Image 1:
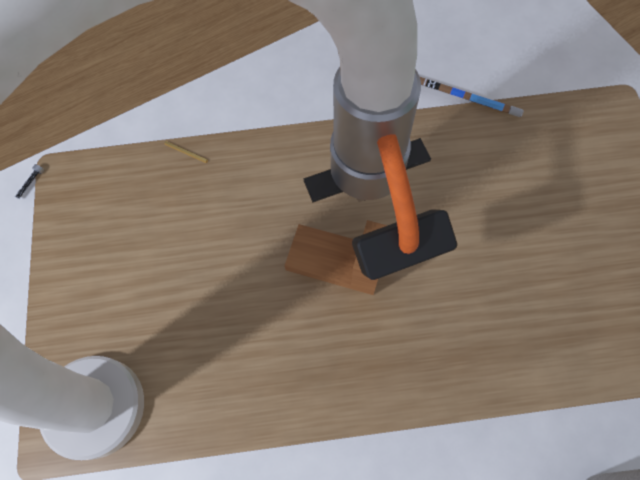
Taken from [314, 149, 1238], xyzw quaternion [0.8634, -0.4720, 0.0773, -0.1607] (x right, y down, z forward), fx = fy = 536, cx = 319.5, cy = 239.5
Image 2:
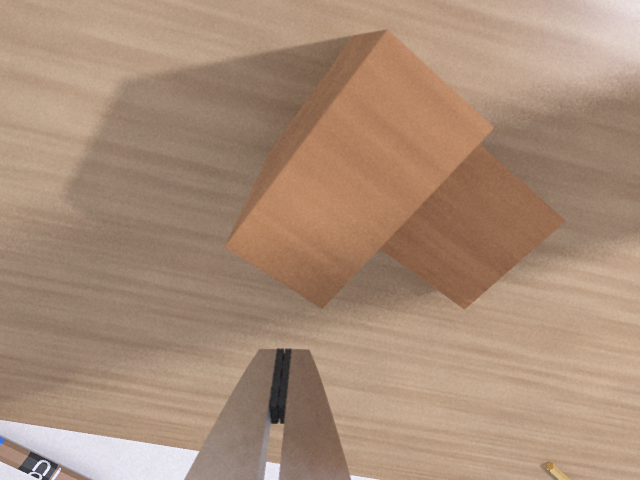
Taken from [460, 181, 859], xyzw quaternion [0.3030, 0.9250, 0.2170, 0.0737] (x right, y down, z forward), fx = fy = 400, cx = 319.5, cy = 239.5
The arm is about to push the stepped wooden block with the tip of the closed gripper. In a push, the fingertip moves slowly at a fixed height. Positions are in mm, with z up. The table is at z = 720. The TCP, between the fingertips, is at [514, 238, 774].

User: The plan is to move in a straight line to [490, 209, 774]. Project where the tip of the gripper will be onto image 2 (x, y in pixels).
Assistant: [287, 233]

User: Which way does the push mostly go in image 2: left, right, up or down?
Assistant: up

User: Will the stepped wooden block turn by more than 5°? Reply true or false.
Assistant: true

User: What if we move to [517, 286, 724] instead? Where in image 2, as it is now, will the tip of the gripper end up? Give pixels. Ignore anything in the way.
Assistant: [358, 345]

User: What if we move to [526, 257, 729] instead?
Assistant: [300, 319]

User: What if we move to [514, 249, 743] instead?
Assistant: [311, 312]

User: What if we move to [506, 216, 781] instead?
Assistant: [253, 302]

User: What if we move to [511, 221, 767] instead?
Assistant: [259, 292]

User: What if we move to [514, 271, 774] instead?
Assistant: [352, 423]

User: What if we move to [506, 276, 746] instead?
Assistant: [371, 354]
